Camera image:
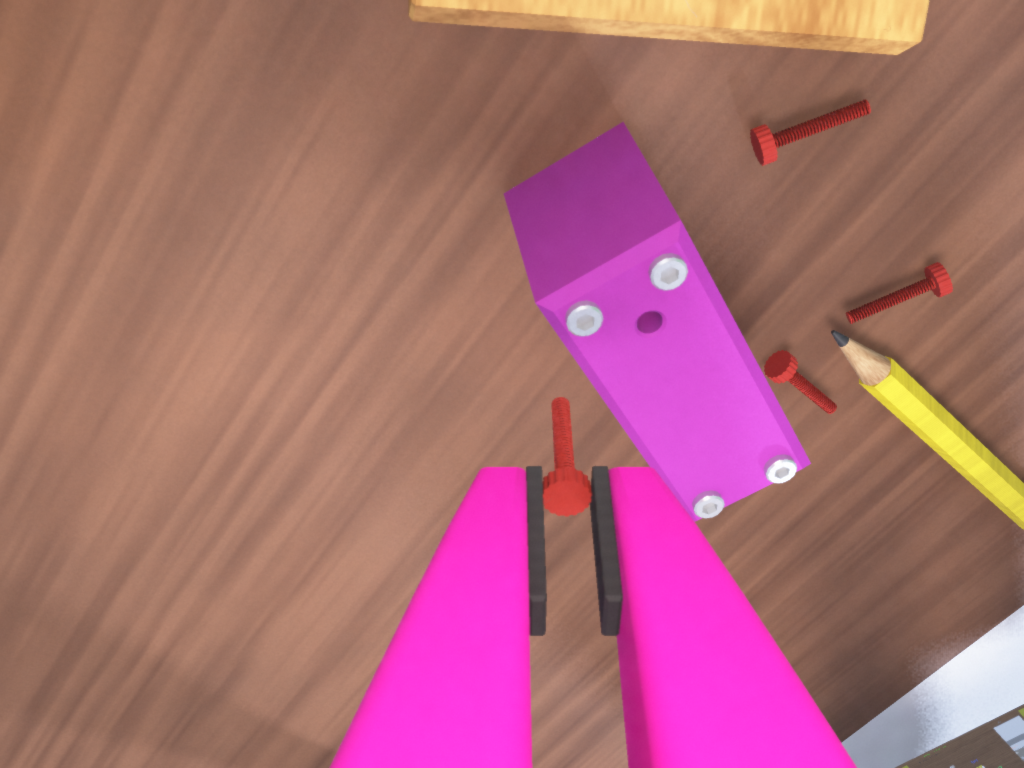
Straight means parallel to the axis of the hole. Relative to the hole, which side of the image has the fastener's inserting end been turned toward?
Right

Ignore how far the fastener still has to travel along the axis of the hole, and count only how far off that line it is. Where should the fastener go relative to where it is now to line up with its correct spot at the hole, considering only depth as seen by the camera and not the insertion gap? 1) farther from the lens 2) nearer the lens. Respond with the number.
2

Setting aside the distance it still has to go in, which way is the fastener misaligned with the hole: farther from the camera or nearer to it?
Farther

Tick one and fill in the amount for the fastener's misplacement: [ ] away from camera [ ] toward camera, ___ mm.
Away from camera, 2.2 mm

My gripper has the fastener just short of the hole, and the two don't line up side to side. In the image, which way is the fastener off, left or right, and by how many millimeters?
Left, 17.9 mm

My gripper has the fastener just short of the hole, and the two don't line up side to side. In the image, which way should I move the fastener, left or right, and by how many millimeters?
Right, 17.9 mm
